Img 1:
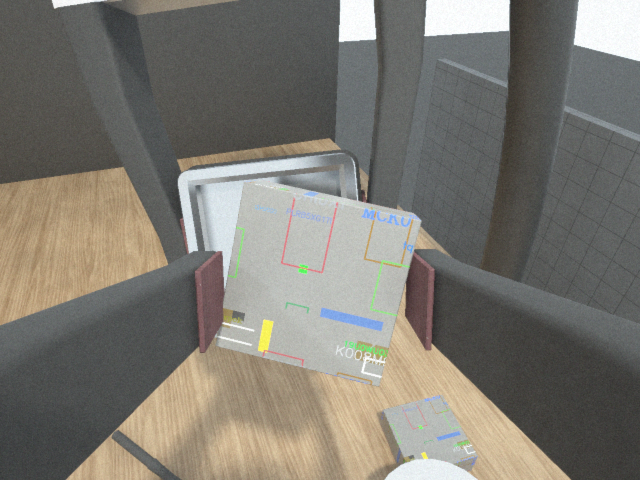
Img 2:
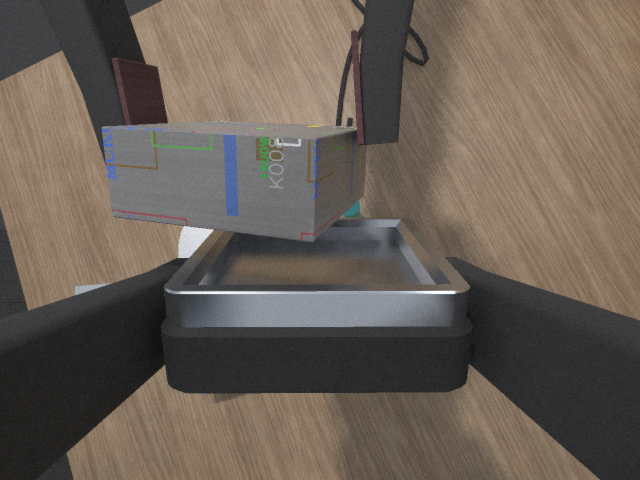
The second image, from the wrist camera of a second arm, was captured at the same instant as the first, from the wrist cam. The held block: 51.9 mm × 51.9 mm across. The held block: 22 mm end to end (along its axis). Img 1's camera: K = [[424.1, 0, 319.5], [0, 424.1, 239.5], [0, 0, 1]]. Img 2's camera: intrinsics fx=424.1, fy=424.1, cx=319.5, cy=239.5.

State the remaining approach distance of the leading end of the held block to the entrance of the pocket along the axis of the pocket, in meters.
0.010 m
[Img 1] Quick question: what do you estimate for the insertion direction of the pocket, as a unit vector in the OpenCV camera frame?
[0.08, -0.18, 0.98]
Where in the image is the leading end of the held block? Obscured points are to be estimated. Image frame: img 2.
[255, 205]
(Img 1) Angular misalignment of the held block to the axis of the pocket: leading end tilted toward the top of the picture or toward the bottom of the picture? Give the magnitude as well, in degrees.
1° down
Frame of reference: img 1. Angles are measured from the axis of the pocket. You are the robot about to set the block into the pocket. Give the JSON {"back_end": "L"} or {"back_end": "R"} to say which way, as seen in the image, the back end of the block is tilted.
{"back_end": "L"}
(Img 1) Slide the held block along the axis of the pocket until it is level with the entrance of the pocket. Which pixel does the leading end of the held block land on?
[322, 263]
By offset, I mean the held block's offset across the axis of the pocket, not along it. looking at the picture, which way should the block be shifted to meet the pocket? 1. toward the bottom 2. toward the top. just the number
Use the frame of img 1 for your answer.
2
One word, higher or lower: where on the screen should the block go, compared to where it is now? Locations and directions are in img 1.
higher
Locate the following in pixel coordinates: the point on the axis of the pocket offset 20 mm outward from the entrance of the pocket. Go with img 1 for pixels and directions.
[262, 263]
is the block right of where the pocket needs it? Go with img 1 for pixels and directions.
yes
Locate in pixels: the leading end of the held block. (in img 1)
[320, 269]
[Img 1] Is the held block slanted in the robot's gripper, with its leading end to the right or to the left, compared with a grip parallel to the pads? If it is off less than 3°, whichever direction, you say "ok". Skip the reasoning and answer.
right
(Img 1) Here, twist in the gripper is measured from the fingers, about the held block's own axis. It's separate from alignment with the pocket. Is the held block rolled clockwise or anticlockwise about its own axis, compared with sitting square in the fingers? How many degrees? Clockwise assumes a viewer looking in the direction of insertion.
12° clockwise
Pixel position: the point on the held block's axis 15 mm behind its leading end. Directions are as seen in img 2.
[254, 151]
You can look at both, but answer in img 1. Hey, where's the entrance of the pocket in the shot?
[273, 250]
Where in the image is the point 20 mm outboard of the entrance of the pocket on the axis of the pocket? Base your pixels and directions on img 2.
[317, 171]
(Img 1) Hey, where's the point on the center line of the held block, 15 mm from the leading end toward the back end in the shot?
[315, 281]
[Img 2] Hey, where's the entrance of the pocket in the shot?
[317, 244]
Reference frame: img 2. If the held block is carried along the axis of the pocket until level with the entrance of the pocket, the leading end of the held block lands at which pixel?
[256, 238]
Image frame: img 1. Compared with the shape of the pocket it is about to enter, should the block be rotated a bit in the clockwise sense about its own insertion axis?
No
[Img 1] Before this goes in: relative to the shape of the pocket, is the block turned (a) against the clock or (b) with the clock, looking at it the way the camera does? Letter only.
b
